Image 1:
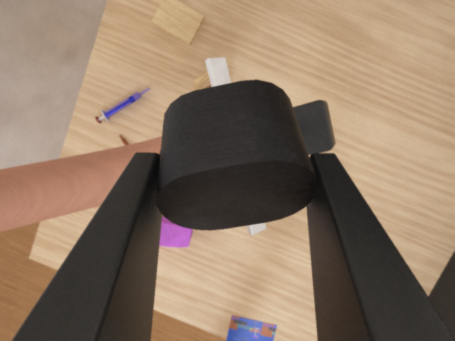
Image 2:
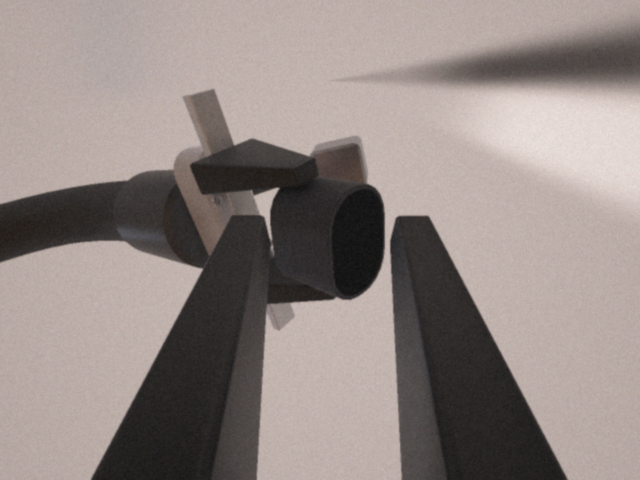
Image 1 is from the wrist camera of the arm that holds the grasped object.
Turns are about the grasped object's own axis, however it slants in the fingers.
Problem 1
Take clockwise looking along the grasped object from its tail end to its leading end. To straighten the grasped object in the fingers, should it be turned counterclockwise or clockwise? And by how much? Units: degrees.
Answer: clockwise, 10 degrees

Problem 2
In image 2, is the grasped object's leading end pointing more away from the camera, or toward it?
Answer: toward

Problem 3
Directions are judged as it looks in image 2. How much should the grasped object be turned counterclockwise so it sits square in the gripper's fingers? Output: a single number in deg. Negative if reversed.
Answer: 10

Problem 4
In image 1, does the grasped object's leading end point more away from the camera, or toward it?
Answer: away

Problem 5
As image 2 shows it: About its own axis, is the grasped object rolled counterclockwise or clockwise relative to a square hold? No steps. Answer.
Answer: clockwise
